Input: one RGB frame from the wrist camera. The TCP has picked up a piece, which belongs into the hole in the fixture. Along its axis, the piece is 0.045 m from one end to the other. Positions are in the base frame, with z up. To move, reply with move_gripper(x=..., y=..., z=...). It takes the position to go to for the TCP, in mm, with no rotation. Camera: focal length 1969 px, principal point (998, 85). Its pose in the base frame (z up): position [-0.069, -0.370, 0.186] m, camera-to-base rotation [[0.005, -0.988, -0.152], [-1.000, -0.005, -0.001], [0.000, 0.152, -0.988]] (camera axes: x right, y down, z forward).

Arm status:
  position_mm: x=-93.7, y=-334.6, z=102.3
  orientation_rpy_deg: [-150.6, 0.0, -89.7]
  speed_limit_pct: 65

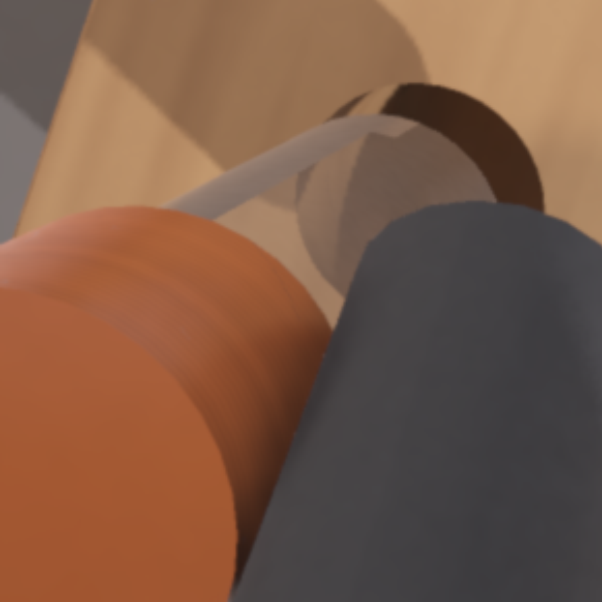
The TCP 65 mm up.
move_gripper(x=-93.7, y=-334.6, z=167.3)
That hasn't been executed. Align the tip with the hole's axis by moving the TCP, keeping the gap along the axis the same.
move_gripper(x=-93.8, y=-334.4, z=102.3)
